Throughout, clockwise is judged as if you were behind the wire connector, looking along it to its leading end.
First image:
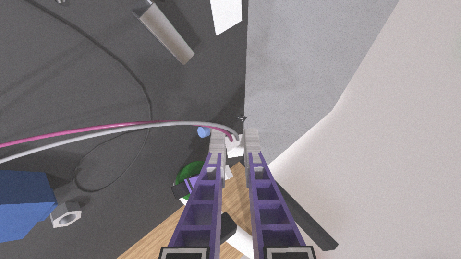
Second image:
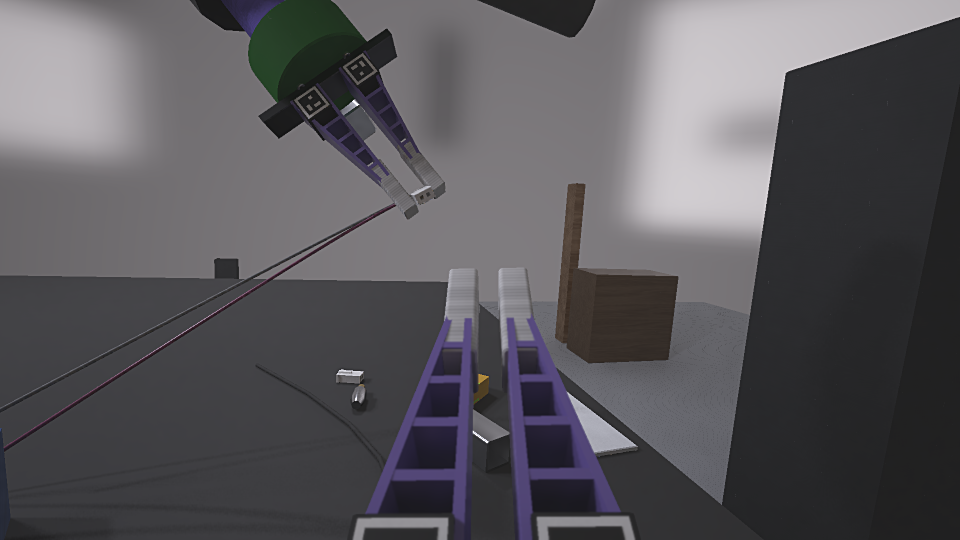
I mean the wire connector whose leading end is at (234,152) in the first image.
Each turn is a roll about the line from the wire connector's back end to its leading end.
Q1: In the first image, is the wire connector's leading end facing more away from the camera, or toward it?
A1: Away
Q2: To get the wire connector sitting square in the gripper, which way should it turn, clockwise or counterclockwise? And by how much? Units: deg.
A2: Clockwise, 9°
